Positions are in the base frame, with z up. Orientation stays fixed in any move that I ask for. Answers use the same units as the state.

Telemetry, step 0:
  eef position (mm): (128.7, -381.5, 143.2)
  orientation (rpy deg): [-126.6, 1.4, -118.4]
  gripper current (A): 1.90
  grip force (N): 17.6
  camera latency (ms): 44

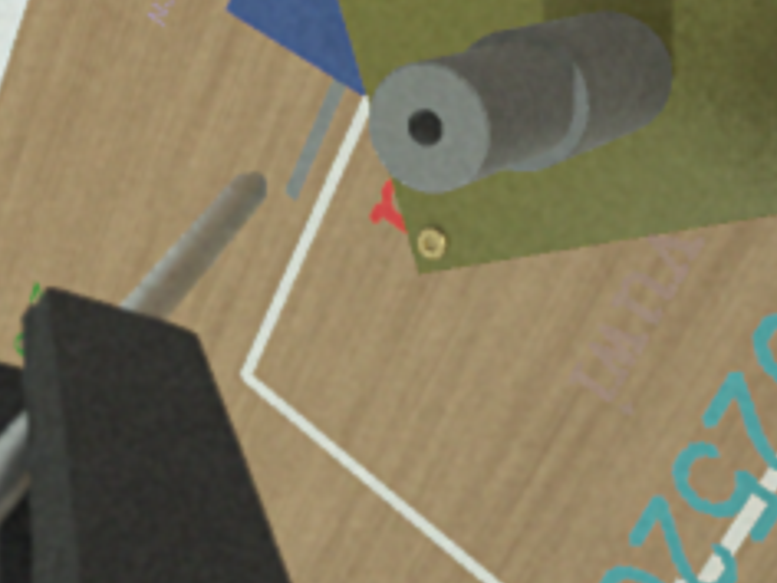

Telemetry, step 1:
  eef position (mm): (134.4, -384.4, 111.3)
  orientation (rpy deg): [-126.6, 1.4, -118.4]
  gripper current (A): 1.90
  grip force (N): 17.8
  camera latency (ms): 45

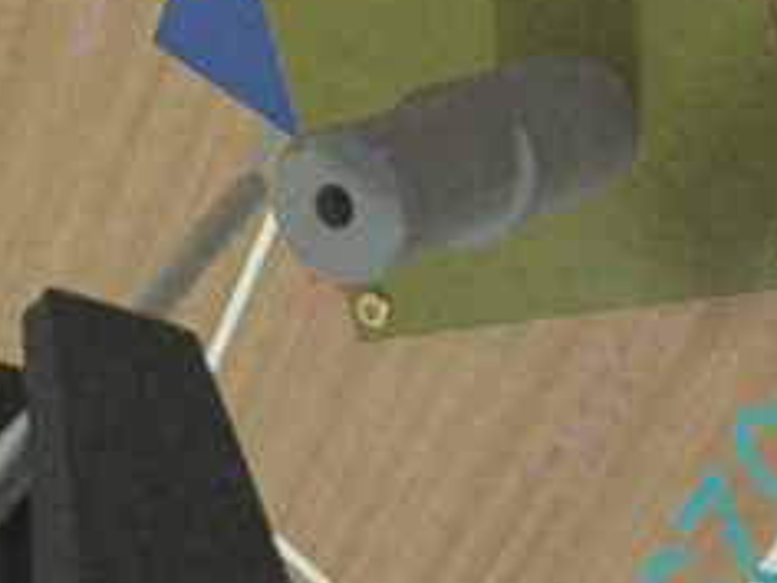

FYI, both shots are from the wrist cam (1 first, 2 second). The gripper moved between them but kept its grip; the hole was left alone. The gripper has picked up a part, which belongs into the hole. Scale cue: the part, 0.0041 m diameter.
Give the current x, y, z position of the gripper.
(134.4, -384.4, 111.3)
